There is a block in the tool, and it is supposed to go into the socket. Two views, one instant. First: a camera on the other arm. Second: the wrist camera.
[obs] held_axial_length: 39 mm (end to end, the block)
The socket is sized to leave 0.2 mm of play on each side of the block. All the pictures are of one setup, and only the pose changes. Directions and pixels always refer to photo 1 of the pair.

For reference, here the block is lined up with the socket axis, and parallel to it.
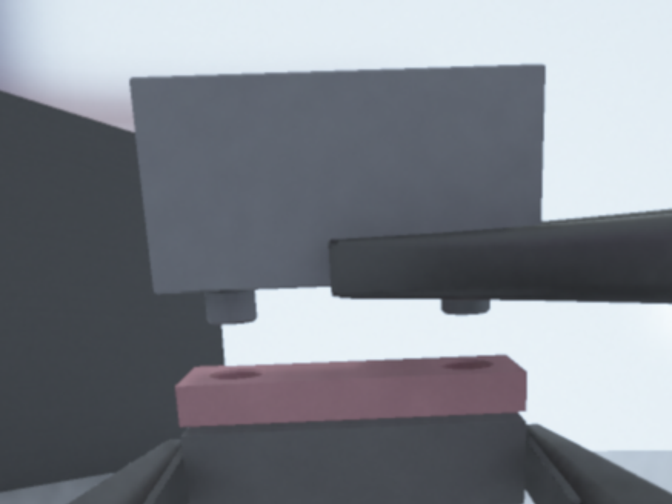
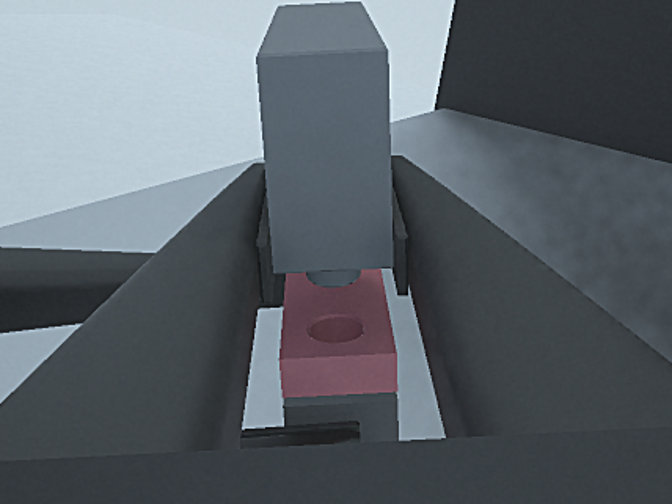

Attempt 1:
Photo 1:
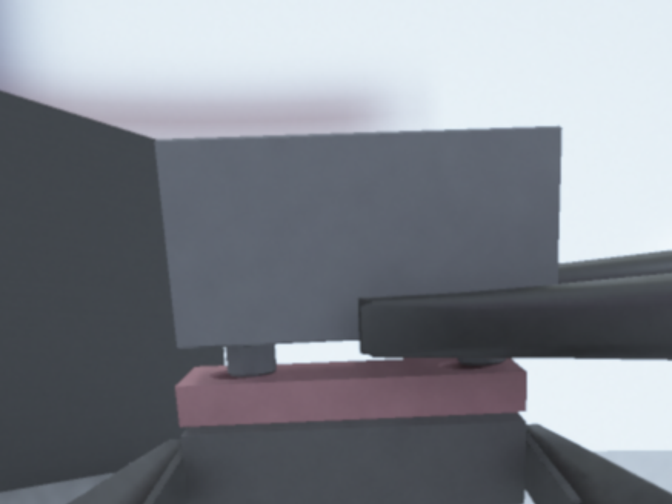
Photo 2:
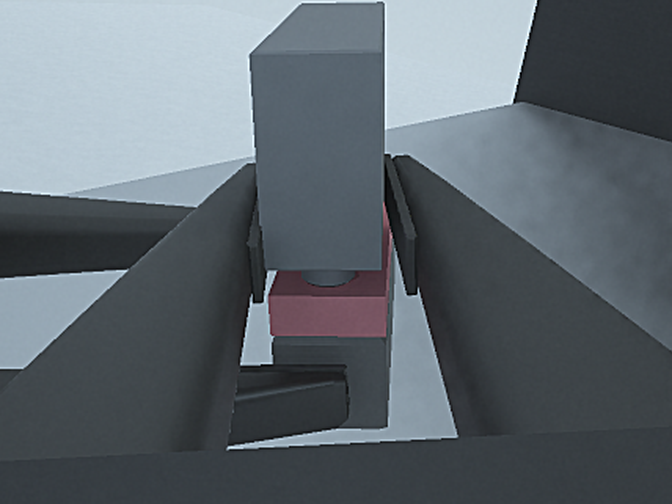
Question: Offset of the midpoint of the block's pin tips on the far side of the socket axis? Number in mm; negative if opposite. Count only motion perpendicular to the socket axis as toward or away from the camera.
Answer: -1
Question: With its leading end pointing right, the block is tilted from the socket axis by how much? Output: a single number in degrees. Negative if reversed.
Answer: 0
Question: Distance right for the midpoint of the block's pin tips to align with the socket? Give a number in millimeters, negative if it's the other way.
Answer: -3
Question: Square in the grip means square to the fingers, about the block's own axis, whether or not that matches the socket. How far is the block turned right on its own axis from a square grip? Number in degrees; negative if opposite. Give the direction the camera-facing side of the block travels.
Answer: -5
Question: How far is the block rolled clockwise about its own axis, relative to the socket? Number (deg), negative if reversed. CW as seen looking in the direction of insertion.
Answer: -1
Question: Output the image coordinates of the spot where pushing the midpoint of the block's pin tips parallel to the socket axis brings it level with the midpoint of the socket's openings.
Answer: (367, 369)

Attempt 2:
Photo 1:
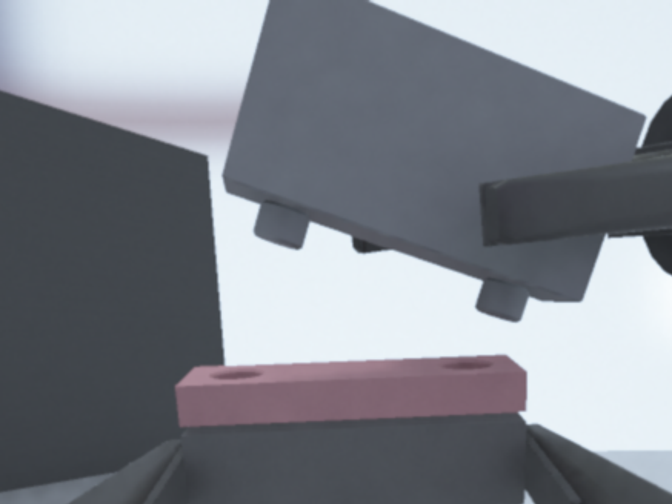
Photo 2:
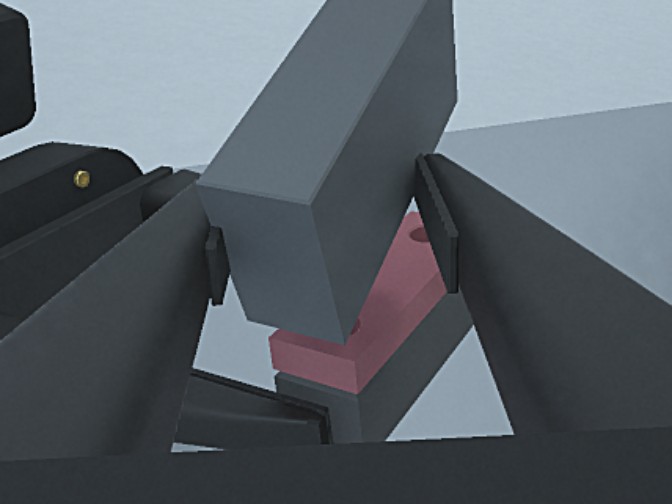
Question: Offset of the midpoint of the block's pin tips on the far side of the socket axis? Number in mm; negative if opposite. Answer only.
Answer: 1
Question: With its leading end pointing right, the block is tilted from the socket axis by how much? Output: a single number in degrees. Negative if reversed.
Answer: -20
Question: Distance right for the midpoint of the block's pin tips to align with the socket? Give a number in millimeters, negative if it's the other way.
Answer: -7
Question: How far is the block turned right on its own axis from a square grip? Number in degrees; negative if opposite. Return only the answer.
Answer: -25
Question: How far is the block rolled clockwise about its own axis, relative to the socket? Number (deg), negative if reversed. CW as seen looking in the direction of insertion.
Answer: -6
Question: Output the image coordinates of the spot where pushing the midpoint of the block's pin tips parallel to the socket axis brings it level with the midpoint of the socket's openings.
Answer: (392, 366)

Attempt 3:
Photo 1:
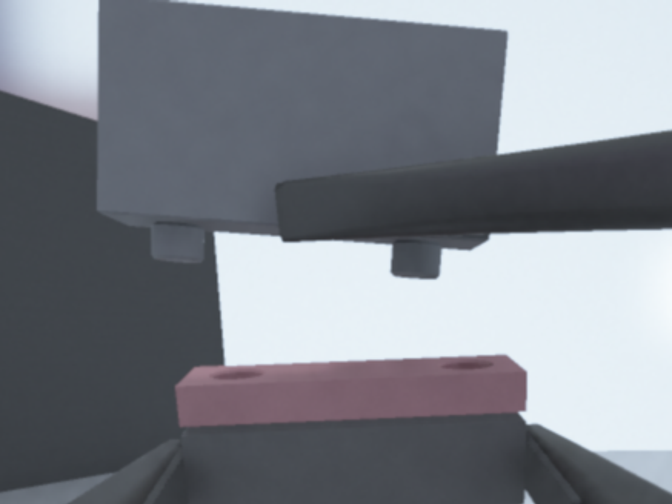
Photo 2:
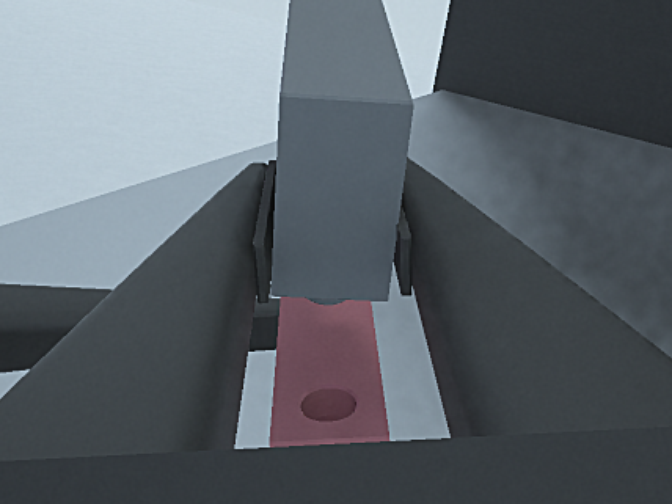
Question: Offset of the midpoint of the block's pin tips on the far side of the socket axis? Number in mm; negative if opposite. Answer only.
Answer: 1
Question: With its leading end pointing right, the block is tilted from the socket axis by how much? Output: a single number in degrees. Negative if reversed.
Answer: -6
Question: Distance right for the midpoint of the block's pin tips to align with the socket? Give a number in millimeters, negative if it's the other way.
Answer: 9
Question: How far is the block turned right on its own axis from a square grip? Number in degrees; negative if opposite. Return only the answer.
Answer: 0
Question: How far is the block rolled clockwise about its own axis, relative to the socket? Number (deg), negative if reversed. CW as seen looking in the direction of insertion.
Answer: 0
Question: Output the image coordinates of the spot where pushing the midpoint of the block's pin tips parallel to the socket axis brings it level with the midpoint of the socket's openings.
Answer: (303, 370)

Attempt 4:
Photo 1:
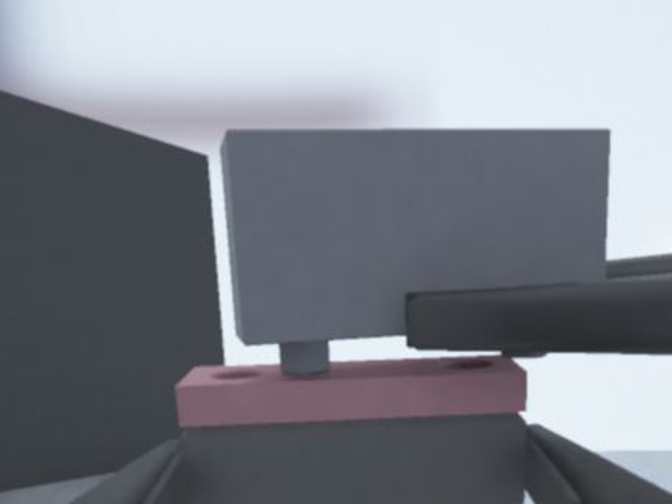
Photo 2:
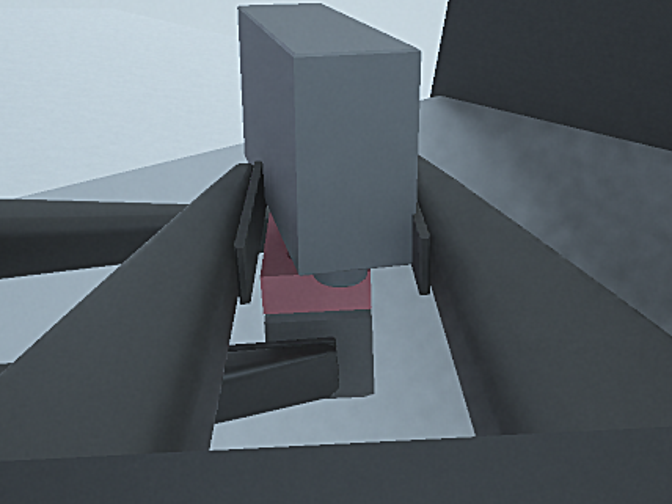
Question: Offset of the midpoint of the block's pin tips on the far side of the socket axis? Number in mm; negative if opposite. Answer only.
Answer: 0
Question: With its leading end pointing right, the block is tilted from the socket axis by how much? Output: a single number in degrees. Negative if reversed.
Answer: 0
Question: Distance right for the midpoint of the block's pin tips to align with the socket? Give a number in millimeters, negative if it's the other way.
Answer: -12
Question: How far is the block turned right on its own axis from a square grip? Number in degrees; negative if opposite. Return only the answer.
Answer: 12
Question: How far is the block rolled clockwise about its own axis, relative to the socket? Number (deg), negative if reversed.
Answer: -12
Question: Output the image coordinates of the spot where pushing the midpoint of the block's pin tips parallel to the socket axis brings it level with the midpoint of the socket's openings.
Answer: (418, 366)
